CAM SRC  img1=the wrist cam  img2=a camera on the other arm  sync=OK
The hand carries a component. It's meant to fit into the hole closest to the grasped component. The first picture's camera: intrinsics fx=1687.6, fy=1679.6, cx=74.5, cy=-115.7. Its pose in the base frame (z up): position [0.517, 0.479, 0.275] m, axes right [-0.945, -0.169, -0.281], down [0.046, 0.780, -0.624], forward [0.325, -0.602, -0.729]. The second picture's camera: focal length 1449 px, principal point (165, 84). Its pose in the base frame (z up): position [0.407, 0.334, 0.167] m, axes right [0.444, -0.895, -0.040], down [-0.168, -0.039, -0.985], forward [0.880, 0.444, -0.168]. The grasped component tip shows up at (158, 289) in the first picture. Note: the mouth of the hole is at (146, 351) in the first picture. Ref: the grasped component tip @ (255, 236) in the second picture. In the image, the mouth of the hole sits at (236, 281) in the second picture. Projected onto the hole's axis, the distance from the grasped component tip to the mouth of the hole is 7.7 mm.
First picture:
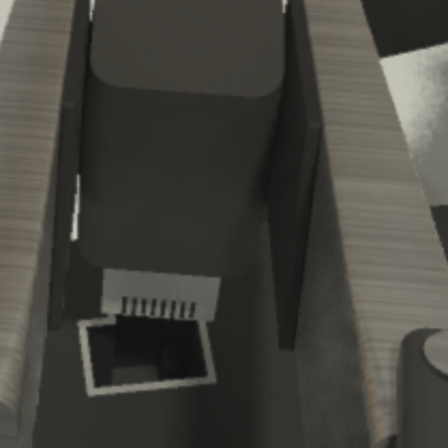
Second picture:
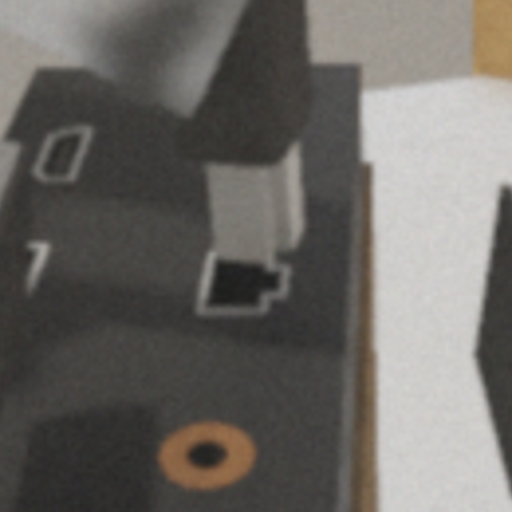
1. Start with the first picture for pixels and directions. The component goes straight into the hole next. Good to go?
No. Roll the component 11° counterclockwise, as seen from its back end. Move the component 0.6 mm left and 3.2 mm to the near side. Then slide it straight in.
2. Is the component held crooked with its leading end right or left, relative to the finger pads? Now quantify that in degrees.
0°
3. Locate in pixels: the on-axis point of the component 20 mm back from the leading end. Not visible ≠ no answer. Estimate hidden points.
(170, 187)
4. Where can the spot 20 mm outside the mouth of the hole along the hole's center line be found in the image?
(156, 255)
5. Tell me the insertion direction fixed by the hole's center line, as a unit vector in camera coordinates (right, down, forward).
[-0.02, 0.68, 0.74]
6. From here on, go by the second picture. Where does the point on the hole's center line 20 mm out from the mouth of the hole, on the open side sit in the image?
(226, 146)
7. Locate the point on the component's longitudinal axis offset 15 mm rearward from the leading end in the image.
(246, 132)
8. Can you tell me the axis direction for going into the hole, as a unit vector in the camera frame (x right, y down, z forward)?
[0.09, 0.89, 0.45]
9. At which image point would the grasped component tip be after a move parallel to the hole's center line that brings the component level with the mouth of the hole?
(259, 287)
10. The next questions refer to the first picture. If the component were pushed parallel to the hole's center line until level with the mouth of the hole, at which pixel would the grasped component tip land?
(154, 325)
